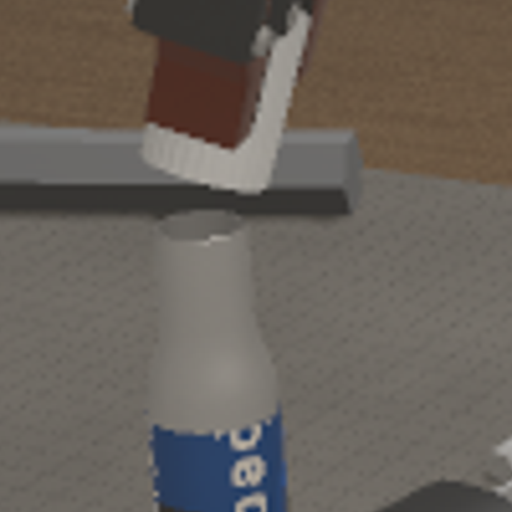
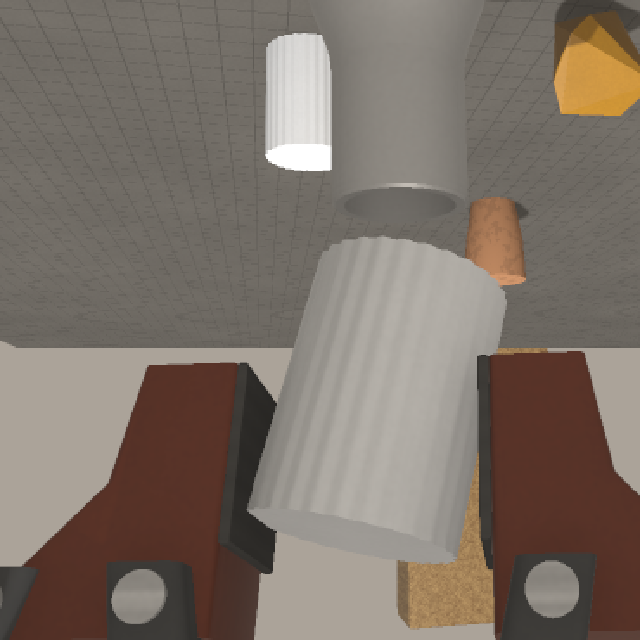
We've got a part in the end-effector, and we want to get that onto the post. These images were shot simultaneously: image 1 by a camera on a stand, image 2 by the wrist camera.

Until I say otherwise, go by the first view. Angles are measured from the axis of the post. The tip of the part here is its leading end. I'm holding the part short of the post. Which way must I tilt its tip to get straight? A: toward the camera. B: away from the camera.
B

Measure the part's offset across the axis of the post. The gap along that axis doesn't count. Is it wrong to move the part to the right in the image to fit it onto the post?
Yes

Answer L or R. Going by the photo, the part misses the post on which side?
R

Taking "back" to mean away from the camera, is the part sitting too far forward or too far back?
too far forward

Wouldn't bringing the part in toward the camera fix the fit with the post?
No

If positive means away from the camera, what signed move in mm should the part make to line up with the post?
+2 mm

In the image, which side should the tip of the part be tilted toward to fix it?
Right

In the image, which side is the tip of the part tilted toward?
Left

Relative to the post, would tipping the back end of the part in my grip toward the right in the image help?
No
